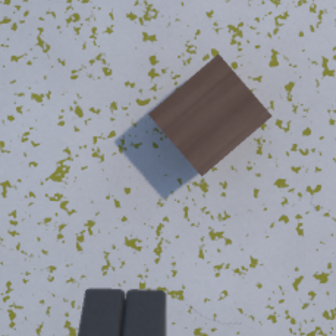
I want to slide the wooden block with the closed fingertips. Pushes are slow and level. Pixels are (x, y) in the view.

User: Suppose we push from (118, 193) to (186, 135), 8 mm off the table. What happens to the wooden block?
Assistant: It slides along with almost no turn.
